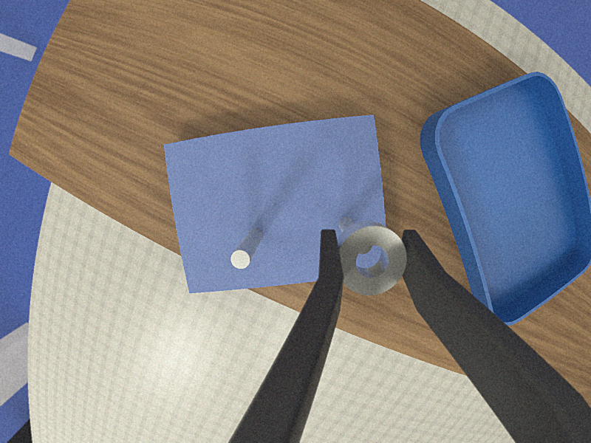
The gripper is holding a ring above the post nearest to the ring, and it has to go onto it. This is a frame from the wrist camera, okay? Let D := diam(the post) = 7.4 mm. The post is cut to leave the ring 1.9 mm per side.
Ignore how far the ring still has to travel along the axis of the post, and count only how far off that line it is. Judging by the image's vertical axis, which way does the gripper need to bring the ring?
Up
